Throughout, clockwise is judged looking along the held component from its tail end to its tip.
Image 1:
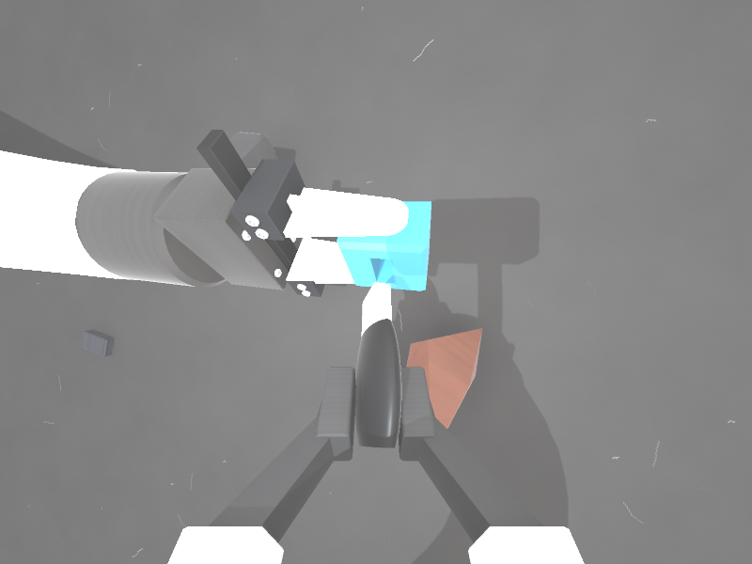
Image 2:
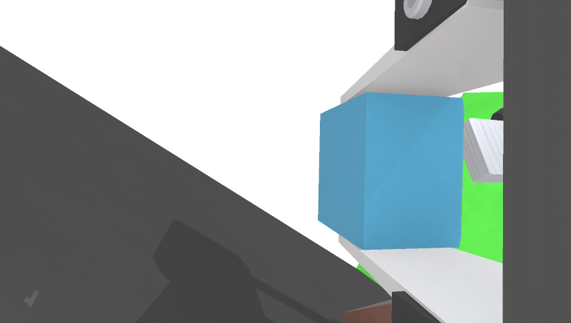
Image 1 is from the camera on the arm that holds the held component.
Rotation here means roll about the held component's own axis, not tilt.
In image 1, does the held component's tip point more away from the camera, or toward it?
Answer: Away

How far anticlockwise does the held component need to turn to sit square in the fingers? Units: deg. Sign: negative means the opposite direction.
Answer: 17

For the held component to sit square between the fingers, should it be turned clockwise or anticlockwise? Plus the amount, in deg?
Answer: 17° anticlockwise
